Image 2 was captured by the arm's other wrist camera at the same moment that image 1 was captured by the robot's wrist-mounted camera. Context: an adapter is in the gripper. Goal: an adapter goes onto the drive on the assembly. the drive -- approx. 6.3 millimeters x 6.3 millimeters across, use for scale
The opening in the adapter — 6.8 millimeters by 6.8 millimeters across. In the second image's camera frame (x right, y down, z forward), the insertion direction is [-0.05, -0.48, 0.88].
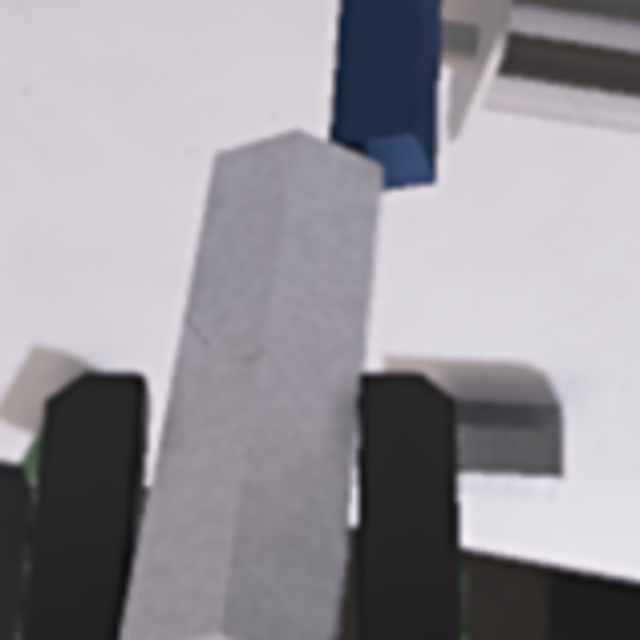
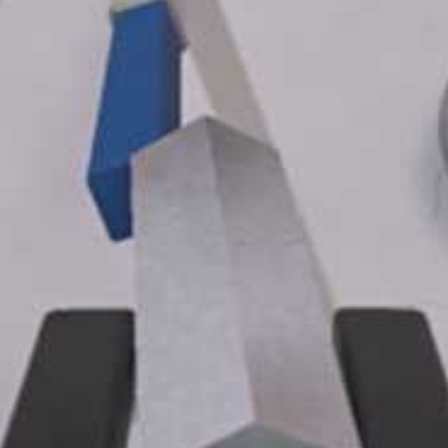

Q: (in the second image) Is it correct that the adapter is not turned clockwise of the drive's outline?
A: No
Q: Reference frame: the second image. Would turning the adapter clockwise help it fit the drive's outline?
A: No.
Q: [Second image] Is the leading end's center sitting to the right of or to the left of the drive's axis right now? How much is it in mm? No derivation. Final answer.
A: 5.7 mm right
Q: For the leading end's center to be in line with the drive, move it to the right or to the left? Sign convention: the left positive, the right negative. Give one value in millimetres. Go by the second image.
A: 5.7
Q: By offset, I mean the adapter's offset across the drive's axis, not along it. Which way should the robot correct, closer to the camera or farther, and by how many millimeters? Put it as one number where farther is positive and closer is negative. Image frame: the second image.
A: +1.6 mm
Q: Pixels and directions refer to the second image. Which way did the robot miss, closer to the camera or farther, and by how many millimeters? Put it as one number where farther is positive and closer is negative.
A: -1.6 mm
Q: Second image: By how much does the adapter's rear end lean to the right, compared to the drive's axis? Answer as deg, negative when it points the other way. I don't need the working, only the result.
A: 3
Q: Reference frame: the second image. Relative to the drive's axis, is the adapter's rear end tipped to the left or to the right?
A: Right
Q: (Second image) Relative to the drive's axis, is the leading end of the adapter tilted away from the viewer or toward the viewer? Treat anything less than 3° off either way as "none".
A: Toward
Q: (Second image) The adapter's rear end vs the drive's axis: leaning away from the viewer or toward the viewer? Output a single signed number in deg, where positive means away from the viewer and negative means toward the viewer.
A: 4
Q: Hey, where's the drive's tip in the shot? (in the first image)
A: (383, 165)
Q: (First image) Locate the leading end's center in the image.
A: (300, 186)
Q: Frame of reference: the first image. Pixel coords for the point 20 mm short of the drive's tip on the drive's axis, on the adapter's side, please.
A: (369, 428)
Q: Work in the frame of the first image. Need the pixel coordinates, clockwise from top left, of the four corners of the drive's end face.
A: (325, 146), (413, 133), (439, 184), (353, 196)
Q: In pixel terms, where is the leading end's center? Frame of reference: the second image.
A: (205, 189)
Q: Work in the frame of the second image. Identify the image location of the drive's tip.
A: (134, 200)
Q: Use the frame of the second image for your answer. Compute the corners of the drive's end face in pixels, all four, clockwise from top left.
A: (83, 177), (158, 154), (184, 222), (111, 244)
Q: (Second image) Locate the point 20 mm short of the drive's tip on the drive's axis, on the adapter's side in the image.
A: (124, 331)
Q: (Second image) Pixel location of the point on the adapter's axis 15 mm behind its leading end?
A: (220, 294)
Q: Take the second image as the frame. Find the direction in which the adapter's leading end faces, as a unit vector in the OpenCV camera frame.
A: [-0.10, -0.54, 0.84]
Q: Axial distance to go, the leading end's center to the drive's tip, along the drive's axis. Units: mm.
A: 1.1 mm
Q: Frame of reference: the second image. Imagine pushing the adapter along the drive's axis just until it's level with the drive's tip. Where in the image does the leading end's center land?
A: (205, 183)
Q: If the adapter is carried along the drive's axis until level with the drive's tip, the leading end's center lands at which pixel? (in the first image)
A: (301, 173)
